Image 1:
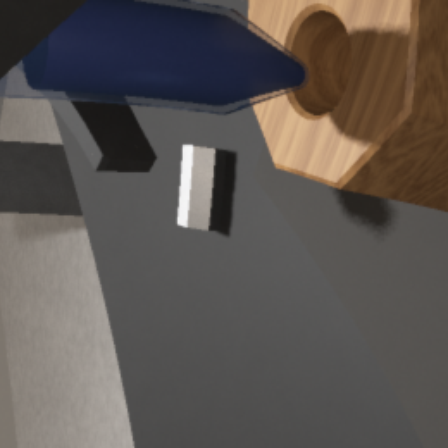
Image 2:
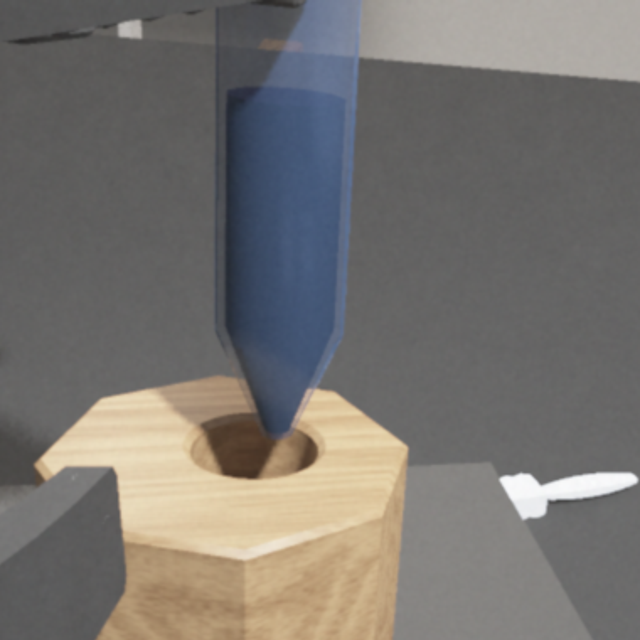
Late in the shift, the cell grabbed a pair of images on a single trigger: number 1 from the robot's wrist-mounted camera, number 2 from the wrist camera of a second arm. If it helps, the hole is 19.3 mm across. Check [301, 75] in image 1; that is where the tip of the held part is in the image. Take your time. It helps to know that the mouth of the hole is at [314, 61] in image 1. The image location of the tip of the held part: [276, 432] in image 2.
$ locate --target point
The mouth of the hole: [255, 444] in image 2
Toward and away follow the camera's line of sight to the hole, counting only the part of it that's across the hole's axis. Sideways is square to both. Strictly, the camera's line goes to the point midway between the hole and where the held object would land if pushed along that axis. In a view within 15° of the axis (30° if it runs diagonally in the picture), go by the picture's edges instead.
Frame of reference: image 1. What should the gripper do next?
Shift the held part 3.1 mm toward the top of the picture and 0.9 mm to the near side. Then slide it straight in.
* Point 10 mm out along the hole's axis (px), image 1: [268, 50]
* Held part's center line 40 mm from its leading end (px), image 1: [95, 44]
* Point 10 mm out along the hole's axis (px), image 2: [255, 384]
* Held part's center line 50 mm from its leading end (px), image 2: [286, 95]
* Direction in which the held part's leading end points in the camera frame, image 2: [-0.09, 0.91, 0.40]
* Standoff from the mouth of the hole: 1.7 mm
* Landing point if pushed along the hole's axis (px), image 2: [276, 443]
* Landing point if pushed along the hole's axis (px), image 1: [309, 77]
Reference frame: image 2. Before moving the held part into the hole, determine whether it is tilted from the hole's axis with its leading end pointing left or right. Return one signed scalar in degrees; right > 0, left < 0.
0
